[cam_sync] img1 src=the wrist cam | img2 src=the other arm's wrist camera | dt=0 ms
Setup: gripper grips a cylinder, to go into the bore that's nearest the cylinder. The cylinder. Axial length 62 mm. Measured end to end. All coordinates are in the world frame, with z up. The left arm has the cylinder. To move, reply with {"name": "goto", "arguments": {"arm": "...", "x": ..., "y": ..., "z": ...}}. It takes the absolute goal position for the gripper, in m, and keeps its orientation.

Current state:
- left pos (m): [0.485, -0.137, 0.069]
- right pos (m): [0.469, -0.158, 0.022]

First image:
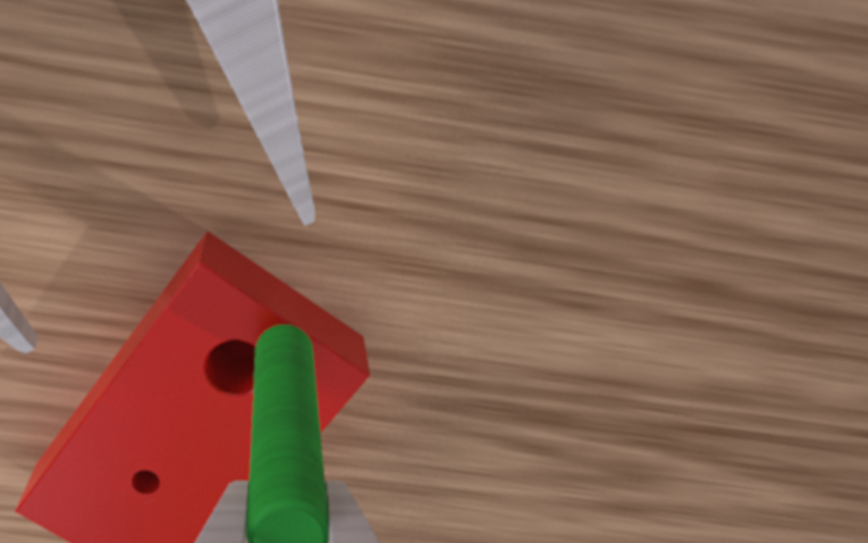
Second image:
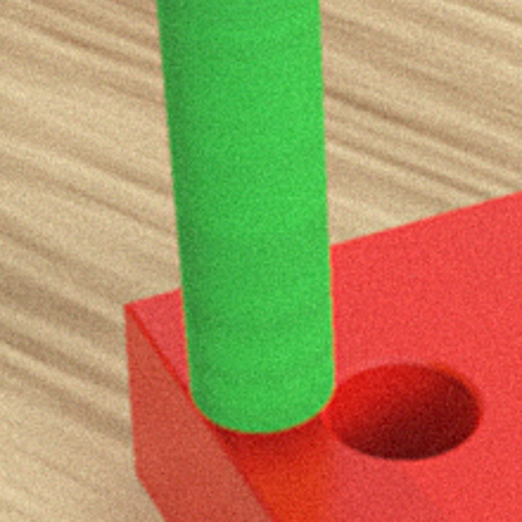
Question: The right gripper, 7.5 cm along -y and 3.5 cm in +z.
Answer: {"name": "goto", "arguments": {"arm": "right", "x": 0.469, "y": -0.233, "z": 0.057}}
